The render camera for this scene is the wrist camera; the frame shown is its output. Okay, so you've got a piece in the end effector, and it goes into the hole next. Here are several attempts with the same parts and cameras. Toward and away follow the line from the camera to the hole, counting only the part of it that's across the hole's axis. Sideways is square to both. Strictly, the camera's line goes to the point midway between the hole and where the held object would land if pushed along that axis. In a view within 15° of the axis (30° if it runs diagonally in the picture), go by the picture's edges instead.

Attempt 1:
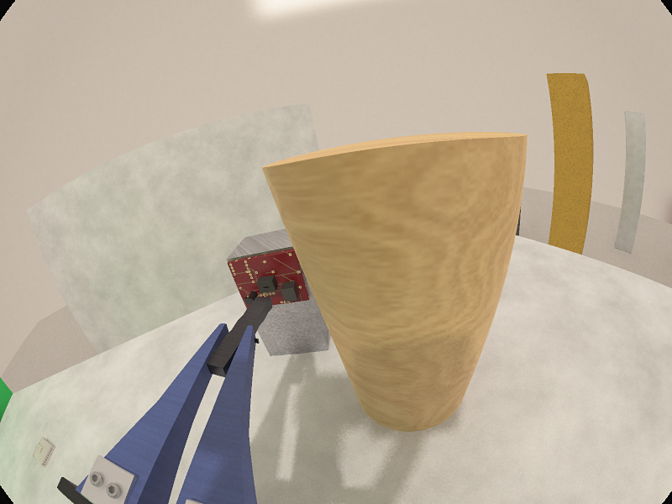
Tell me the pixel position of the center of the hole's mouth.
[266, 287]
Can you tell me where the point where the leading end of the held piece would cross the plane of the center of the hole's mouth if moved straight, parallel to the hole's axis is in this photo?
[271, 288]

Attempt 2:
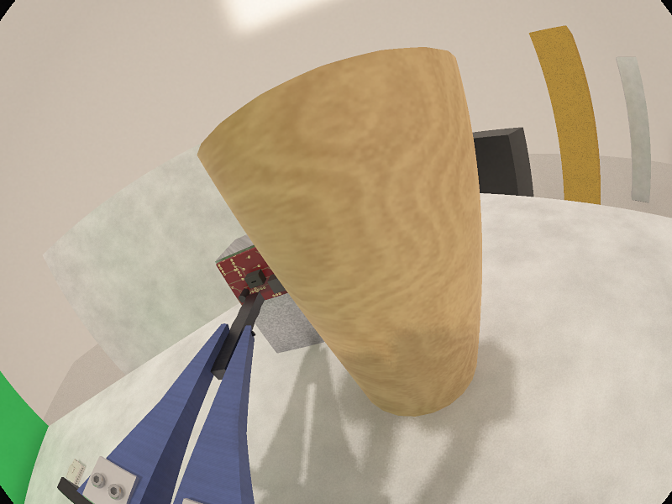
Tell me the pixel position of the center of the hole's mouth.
[253, 281]
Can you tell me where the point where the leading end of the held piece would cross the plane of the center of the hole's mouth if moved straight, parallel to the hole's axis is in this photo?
[262, 283]

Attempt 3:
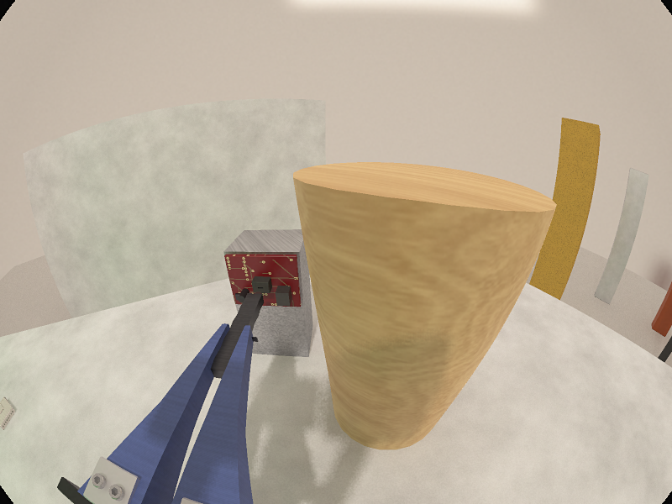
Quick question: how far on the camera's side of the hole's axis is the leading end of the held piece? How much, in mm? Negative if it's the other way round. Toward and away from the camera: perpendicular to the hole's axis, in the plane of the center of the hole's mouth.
0.0
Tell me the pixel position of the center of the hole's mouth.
[260, 287]
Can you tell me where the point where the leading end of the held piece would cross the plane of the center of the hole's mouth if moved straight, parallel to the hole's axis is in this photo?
[260, 287]

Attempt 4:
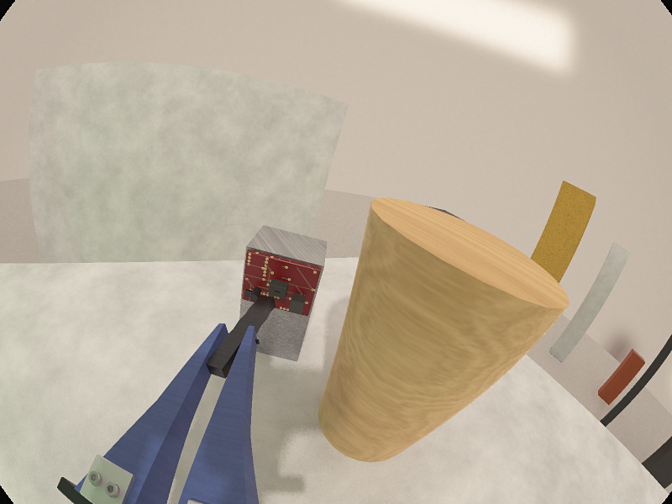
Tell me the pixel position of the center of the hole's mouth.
[277, 291]
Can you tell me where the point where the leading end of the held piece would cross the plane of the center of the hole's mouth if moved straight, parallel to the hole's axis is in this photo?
[273, 290]

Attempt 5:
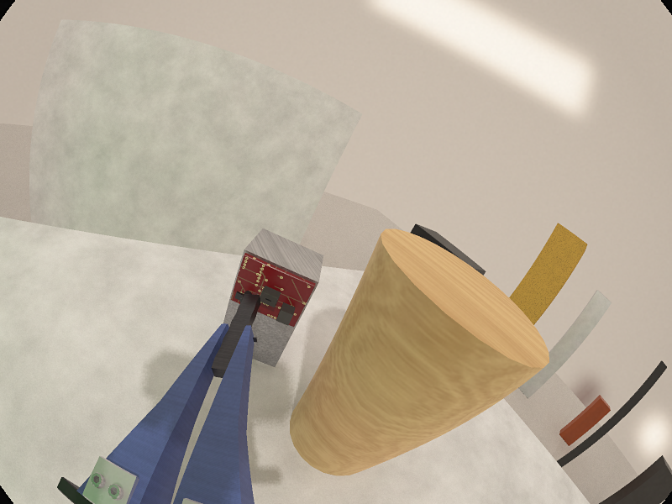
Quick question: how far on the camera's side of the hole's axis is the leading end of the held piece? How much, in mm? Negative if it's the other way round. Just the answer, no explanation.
0.4
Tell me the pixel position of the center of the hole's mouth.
[268, 299]
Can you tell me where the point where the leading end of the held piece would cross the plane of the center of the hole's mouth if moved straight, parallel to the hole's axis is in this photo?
[255, 292]

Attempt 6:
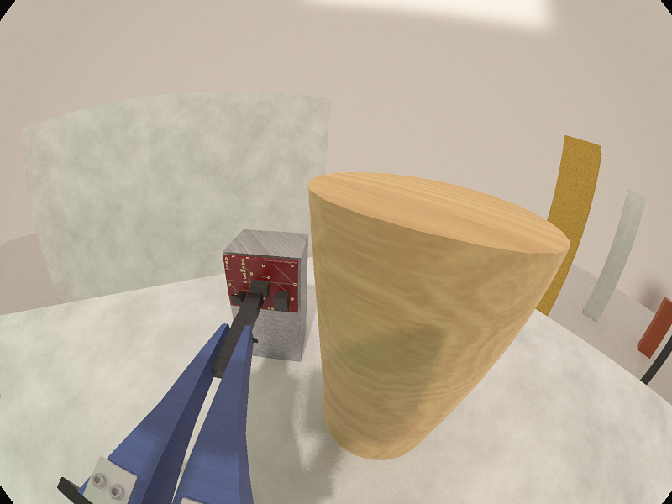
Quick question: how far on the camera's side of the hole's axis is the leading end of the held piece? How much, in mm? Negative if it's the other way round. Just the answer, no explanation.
0.1
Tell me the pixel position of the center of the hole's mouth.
[258, 291]
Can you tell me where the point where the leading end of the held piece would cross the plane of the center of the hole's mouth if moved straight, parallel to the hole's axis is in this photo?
[258, 291]

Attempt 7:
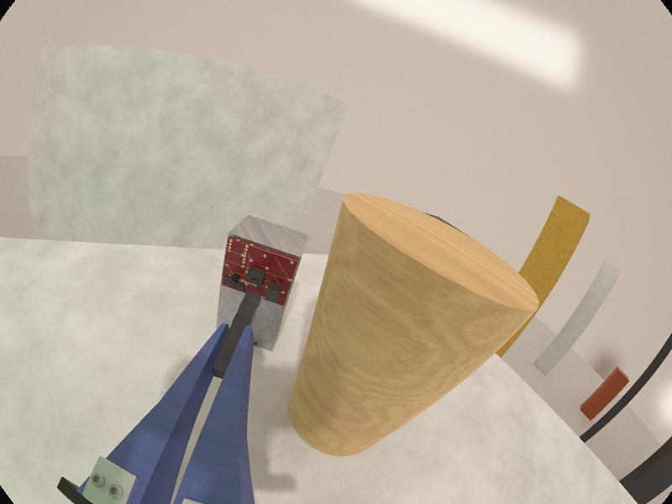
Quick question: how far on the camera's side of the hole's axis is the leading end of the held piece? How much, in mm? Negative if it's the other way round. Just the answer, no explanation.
-1.0
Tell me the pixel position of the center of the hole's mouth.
[254, 279]
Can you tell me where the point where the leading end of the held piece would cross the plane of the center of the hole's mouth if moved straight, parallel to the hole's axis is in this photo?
[259, 283]
